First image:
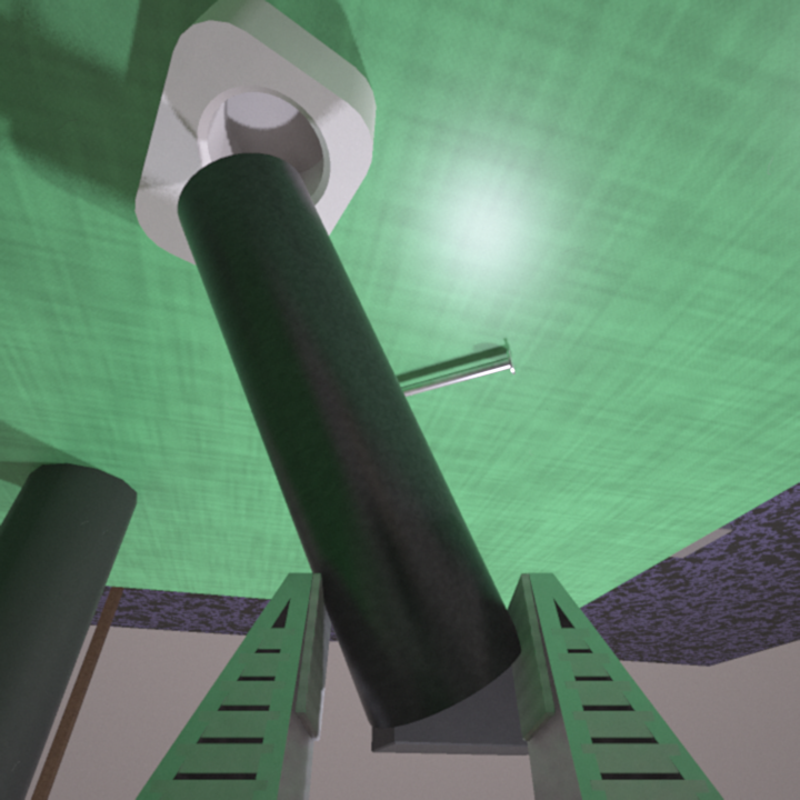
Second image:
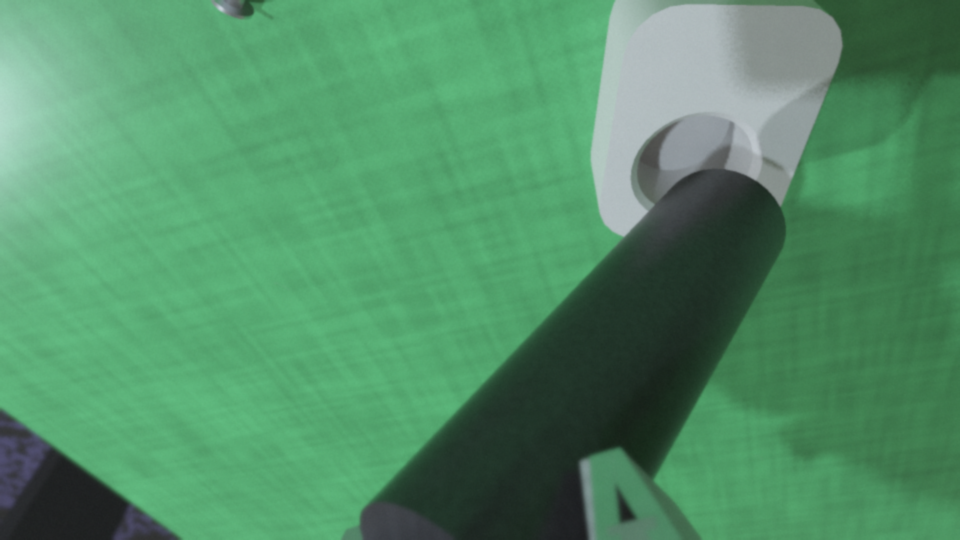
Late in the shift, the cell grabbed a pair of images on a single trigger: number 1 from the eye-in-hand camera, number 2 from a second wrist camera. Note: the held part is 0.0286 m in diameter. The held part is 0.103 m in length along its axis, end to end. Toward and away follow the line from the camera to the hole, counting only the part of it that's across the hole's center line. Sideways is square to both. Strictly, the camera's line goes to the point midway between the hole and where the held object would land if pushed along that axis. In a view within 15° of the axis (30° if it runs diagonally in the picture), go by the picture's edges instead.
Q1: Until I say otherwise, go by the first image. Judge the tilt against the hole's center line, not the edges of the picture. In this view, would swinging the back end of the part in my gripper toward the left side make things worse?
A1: No
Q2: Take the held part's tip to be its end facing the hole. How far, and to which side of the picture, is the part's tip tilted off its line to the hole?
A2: 33° to the left
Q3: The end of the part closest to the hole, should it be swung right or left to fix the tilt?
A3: It should be swung right.
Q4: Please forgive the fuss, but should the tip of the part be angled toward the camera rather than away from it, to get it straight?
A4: No
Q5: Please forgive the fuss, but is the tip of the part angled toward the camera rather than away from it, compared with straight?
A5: Yes
